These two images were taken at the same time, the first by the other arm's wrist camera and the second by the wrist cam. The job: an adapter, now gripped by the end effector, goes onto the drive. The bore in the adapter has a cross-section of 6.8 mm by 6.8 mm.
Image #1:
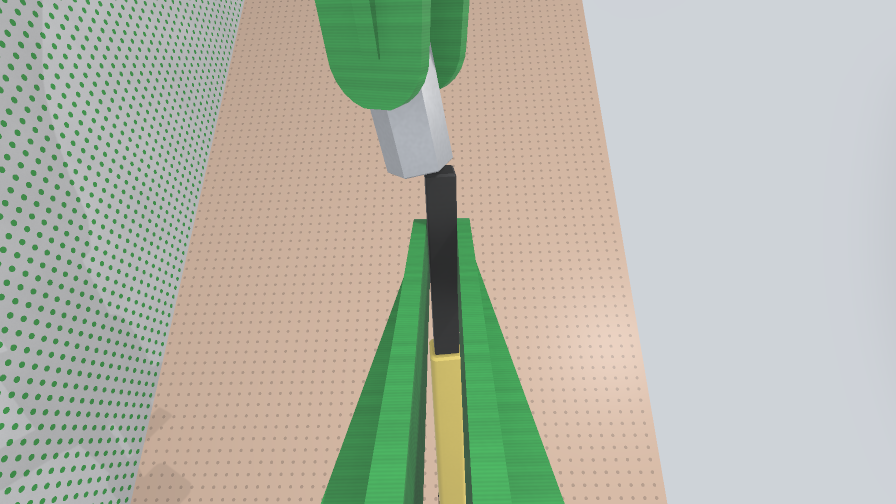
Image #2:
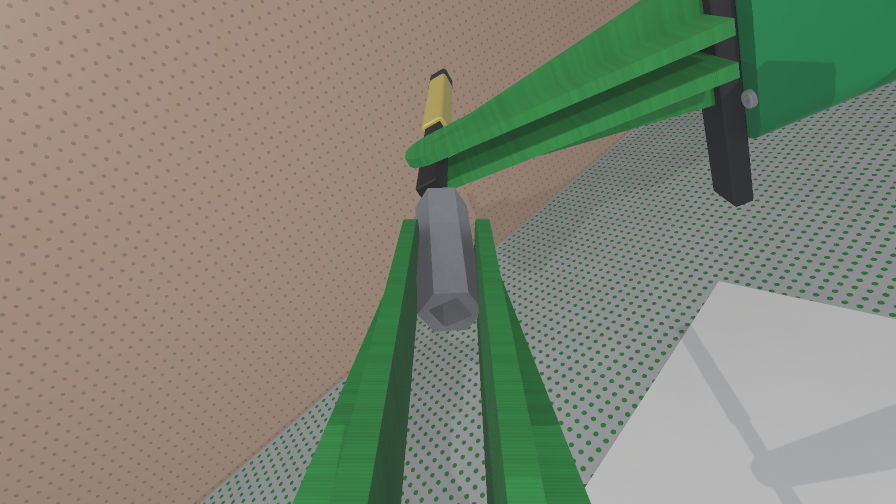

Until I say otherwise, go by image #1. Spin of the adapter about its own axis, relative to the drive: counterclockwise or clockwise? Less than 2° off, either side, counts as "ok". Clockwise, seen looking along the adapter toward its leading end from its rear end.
ok
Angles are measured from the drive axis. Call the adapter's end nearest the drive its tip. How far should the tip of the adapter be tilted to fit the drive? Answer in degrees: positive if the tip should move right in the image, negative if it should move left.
-10°
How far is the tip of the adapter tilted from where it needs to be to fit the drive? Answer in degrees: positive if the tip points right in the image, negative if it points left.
+10°
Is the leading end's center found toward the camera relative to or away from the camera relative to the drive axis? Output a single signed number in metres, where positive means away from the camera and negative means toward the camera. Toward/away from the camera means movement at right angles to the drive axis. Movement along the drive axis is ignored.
-0.001
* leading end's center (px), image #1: (420, 166)
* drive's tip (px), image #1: (439, 169)
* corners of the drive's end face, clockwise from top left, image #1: (425, 166), (451, 164), (453, 173), (427, 174)
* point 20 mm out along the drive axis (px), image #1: (435, 66)
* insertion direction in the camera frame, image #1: [0.03, 0.87, 0.50]
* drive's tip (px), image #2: (431, 193)
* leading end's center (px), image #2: (441, 205)
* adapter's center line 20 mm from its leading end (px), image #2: (445, 257)
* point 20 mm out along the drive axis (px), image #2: (427, 232)
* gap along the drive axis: 0.001 m
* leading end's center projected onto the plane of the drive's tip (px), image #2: (441, 203)
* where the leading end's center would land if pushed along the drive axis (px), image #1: (420, 171)
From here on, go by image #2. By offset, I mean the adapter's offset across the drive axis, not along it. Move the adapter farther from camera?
No
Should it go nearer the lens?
Yes
